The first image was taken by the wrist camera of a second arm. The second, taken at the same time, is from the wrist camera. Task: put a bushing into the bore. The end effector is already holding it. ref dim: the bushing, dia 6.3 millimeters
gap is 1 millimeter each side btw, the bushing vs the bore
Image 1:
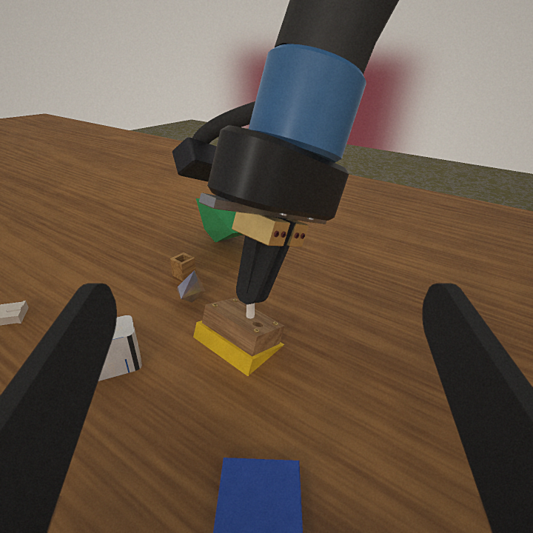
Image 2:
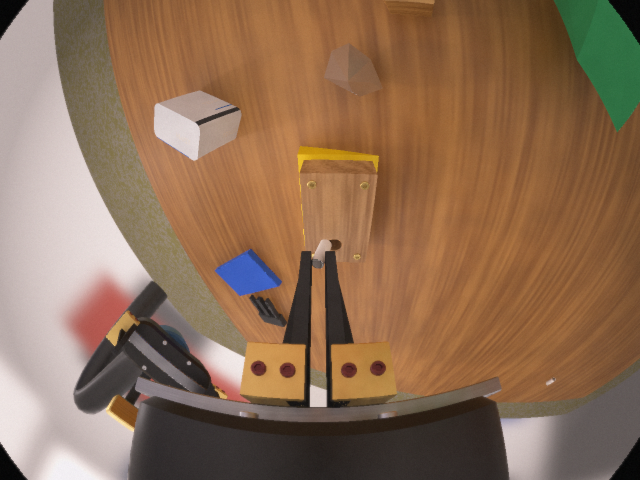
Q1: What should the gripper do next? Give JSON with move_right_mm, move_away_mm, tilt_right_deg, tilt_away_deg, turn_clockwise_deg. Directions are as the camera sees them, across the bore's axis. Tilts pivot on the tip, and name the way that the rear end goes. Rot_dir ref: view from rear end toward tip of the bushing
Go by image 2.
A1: {"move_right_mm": 4.5, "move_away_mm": 5.5, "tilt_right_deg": 14, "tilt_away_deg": 2, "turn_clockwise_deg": 0}
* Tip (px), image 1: [250, 316]
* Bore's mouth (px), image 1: [257, 323]
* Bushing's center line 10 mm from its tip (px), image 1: [250, 305]
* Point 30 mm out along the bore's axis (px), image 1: [266, 288]
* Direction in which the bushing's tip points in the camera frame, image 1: [-0.05, 0.90, 0.44]
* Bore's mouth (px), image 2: [334, 245]
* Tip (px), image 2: [325, 244]
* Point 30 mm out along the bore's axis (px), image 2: [333, 289]
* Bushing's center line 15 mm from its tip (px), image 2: [317, 263]
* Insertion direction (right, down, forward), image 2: [0.06, -0.66, 0.75]
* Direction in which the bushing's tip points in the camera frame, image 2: [0.29, -0.60, 0.74]
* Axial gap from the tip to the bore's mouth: 0.0051 m
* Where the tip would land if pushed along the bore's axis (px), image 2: [326, 237]
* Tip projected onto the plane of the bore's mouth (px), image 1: [248, 321]
